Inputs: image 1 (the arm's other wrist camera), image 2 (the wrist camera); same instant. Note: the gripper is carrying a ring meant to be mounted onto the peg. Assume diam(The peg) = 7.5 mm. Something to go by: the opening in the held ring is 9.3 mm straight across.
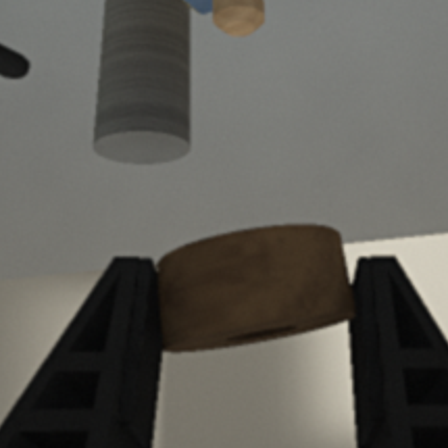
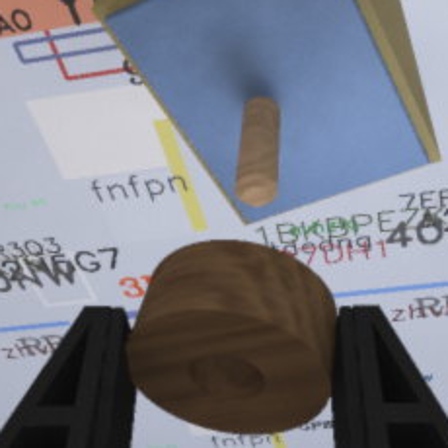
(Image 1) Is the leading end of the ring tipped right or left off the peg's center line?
left

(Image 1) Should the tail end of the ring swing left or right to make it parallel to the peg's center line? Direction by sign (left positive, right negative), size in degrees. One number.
6

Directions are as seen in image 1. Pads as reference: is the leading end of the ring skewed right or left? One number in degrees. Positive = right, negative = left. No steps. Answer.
-9

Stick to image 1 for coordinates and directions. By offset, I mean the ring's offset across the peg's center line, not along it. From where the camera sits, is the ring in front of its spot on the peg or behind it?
behind

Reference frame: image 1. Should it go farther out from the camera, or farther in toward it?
Farther in toward the camera, 8.4 mm.

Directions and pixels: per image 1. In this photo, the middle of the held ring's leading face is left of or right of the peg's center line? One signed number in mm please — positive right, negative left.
0.5
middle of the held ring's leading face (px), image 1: (249, 250)
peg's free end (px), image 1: (239, 29)
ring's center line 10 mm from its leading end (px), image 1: (261, 328)
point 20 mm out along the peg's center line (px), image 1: (243, 162)
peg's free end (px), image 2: (255, 196)
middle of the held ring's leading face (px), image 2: (242, 305)
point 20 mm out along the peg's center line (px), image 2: (248, 288)
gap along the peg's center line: 29.6 mm
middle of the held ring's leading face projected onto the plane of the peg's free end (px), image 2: (254, 159)
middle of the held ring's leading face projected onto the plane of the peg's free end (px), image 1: (243, 56)

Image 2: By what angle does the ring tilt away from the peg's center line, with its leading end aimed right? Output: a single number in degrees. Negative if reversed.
6

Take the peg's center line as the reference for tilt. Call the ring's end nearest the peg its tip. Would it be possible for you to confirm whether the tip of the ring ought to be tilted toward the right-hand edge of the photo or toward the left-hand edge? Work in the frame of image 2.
It ought to be tilted toward the left-hand edge.
